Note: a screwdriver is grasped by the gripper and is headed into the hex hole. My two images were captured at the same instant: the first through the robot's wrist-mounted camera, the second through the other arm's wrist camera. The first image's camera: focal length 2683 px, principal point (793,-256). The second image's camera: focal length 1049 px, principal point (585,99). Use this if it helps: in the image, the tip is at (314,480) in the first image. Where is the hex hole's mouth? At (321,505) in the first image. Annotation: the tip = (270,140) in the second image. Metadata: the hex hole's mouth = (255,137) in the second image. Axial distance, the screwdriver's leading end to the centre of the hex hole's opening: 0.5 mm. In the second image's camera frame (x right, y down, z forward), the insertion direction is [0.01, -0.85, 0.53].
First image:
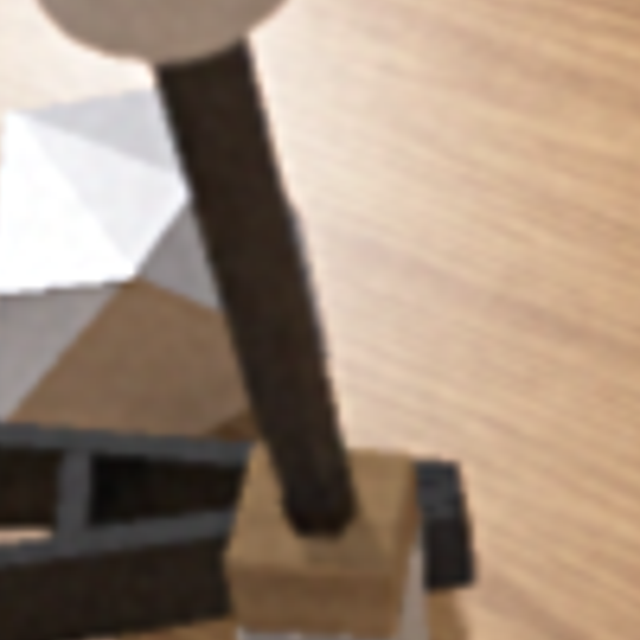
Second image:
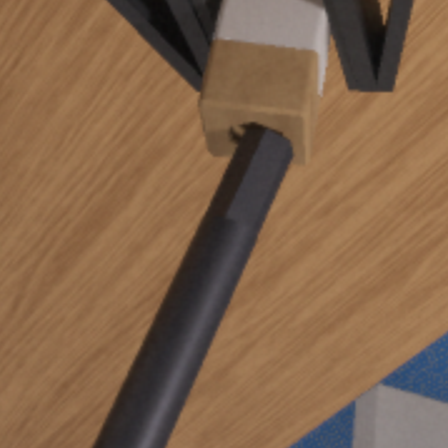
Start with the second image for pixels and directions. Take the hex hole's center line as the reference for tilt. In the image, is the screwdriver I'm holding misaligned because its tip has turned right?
Yes
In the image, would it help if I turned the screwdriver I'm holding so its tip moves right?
No
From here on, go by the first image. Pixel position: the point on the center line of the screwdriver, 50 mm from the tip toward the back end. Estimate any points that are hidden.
(206,78)
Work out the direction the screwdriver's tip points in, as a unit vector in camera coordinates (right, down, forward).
[-0.03, 0.63, 0.77]
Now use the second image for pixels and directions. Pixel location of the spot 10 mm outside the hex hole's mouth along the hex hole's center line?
(236,230)
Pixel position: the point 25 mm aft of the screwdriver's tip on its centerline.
(157,385)
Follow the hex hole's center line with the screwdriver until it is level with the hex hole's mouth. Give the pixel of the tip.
(271,135)
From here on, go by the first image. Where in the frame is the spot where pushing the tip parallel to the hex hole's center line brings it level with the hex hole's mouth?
(314,485)
